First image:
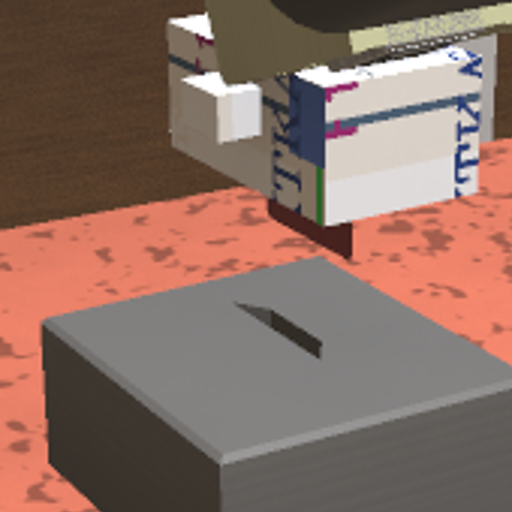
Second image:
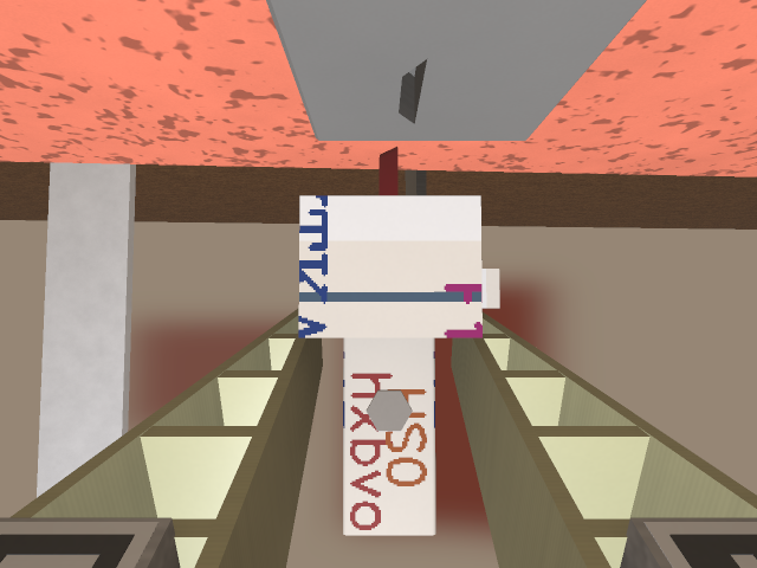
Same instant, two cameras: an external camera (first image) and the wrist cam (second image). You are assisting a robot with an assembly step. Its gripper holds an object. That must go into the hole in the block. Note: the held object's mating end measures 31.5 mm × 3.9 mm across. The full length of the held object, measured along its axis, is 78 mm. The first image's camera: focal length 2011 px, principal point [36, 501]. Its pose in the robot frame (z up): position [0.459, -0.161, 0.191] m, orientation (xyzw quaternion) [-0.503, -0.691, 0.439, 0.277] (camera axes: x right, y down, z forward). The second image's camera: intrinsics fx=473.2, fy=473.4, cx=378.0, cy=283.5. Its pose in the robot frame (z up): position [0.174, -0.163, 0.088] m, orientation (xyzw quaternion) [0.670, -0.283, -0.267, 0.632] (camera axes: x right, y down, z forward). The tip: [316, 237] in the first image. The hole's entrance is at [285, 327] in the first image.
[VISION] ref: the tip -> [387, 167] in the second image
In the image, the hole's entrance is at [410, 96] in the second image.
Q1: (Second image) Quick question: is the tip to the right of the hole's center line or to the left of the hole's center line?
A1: left
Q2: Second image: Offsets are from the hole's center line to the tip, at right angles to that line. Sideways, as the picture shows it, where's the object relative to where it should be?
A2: Too far left
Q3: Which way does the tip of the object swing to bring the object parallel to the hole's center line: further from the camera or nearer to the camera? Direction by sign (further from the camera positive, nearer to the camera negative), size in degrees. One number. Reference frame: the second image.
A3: +1
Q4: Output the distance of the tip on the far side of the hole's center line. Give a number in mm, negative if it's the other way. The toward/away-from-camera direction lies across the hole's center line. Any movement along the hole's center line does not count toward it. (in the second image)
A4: -2.6
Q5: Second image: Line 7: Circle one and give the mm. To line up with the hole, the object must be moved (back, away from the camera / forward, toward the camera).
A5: Back, away from the camera, 2.6 mm
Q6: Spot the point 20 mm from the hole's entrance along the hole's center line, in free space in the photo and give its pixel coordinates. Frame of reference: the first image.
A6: [284, 232]
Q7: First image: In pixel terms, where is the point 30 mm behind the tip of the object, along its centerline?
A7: [316, 84]
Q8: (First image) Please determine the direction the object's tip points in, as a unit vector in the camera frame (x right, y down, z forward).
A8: [0.06, 0.89, 0.45]
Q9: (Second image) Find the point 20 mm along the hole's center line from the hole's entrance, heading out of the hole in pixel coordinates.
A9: [410, 176]
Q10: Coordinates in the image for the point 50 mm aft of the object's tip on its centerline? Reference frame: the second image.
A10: [387, 377]
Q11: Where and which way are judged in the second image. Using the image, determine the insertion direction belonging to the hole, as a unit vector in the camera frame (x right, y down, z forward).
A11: [0.00, -1.00, 0.06]
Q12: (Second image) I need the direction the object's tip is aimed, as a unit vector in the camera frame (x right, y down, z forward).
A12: [0.00, -1.00, 0.05]
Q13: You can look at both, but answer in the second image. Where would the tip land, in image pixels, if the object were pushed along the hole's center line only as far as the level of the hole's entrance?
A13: [387, 91]
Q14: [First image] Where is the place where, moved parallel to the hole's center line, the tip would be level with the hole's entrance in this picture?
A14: [316, 325]
